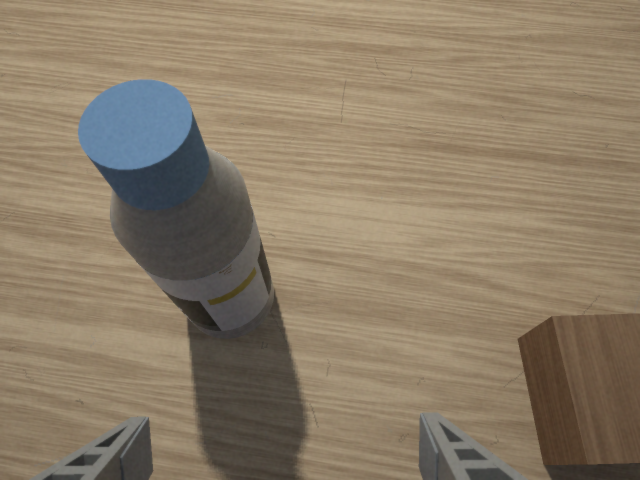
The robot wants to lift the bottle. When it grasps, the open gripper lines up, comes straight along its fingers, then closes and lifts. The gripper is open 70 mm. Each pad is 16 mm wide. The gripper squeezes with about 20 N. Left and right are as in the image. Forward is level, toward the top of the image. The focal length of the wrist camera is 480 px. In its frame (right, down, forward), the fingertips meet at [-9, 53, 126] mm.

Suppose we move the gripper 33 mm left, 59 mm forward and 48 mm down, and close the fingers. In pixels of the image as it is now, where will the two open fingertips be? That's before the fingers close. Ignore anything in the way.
[130, 289] and [303, 287]

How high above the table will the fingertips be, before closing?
43 mm

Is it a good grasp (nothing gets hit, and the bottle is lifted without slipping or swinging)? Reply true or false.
true

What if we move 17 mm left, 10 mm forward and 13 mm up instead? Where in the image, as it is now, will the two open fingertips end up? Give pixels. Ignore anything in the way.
[70, 396] and [353, 392]

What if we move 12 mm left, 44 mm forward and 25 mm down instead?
[158, 309] and [359, 306]

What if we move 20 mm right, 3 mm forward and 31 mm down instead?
[244, 437] and [461, 434]

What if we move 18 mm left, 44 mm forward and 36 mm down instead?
[152, 319] and [342, 317]

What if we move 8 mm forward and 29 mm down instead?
[183, 421] and [401, 417]

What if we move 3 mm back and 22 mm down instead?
[173, 457] and [406, 453]
